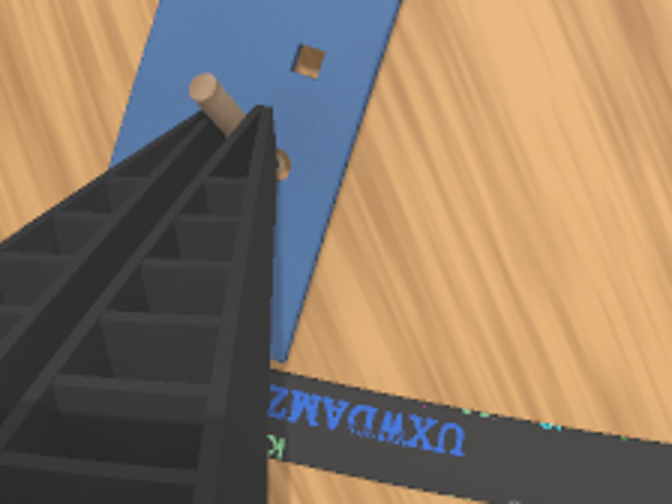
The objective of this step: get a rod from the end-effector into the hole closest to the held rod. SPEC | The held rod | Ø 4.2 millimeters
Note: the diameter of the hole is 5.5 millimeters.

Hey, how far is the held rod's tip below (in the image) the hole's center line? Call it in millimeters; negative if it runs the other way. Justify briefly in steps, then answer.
Leading end at [272, 167], hole at [274, 165]
Gap along the axis ≈ 2.0 mm
Pushed straight in, it lands at [275, 166]
Its miss has a component of 1.7 px toward the bottom of the picture
Scale that way ≈ 6.35 px/mm
Offset = 1.7 / 6.35 = 0.3 mm
Answer: 0.3

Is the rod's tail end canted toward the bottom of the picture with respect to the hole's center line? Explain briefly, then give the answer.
Leading end at [272, 167]
20 mm back along its center line: [221, 108]
If it were straight, that would be at [235, 176]
The difference has a component of 70.1 px toward the top of the picture
At about 7.25 px/mm, that's 70.1 / 7.25 = 9.7 mm
Its tail end leans asin(9.7 / 20) = 29° that way, so its leading end points toward the bottom of the picture
Answer: no
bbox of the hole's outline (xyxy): [257, 147, 290, 182]
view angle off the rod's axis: 33°
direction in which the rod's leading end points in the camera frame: [0.14, 0.45, 0.88]
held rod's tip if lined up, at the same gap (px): [270, 166]
